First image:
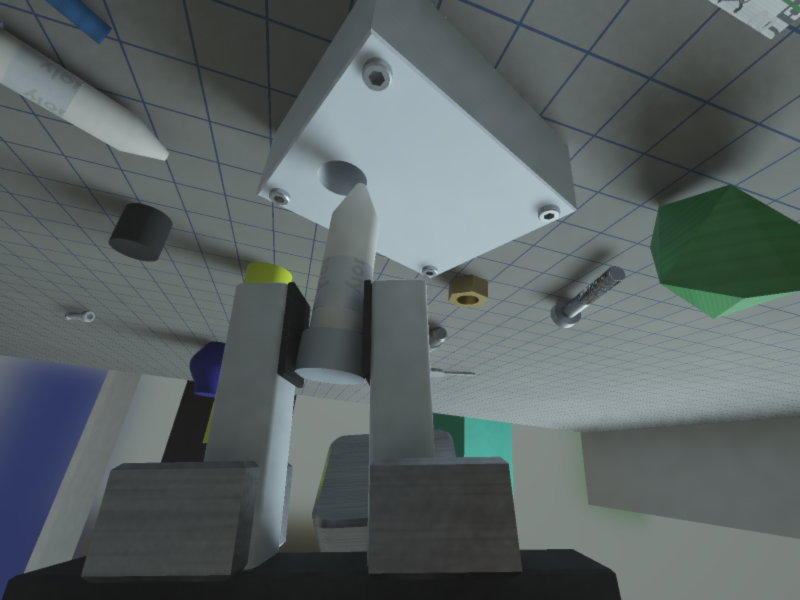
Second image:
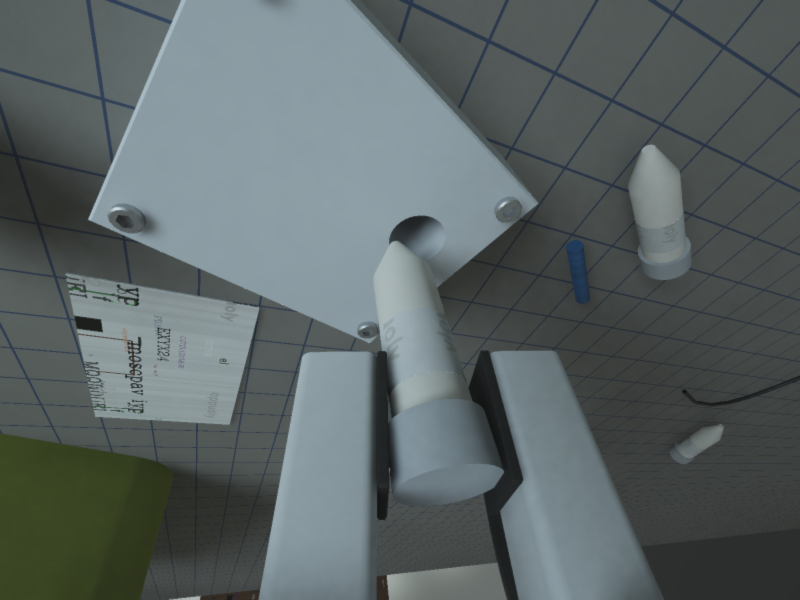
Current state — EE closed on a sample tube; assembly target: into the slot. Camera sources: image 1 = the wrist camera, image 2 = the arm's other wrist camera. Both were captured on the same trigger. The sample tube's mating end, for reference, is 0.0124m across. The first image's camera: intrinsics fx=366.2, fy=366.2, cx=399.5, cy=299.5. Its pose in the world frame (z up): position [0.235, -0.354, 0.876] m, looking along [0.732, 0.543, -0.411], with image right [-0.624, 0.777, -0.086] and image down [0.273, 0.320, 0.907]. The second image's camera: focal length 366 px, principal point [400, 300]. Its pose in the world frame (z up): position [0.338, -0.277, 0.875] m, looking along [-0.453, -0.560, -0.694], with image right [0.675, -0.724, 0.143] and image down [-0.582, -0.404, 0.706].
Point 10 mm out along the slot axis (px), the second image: [425, 267]
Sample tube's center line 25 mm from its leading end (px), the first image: [347, 267]
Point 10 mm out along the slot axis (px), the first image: [336, 208]
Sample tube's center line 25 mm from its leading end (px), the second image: [414, 330]
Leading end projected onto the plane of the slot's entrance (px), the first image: [362, 180]
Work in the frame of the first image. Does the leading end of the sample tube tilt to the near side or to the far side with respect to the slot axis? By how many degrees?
0°
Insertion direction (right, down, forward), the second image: [-0.14, -0.71, 0.69]
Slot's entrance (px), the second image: [417, 240]
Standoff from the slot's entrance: 2.3 mm
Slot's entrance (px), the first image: [342, 179]
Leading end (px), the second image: [395, 246]
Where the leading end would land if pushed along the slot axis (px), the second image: [394, 240]
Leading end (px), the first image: [361, 187]
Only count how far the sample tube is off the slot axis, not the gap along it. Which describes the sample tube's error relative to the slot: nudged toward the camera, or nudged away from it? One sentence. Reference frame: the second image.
It's nudged toward the camera.
